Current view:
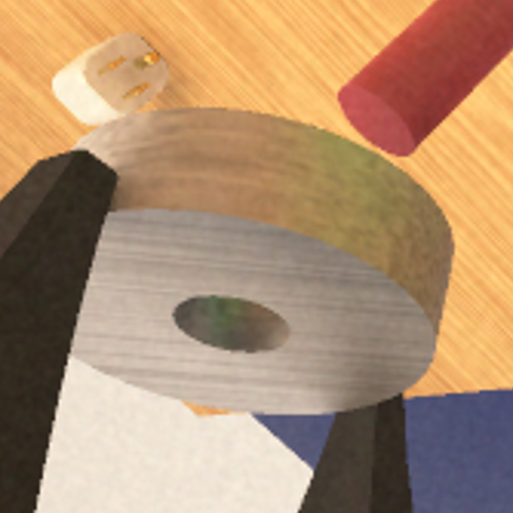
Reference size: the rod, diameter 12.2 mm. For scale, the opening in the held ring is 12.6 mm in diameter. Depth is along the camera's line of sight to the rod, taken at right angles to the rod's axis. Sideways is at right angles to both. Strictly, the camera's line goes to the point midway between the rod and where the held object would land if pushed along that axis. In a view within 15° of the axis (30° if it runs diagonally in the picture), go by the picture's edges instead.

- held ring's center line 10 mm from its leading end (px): (241, 298)
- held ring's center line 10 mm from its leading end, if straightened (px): (201, 287)
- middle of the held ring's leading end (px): (264, 226)
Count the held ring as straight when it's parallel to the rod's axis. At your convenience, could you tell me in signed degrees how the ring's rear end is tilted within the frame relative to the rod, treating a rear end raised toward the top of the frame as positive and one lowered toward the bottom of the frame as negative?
-23°
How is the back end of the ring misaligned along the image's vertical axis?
Tilted down
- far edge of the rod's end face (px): (361, 135)
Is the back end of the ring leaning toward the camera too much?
Yes
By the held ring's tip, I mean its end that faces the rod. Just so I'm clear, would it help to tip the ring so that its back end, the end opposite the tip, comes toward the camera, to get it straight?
No
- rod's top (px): (376, 121)
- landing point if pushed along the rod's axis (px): (372, 121)
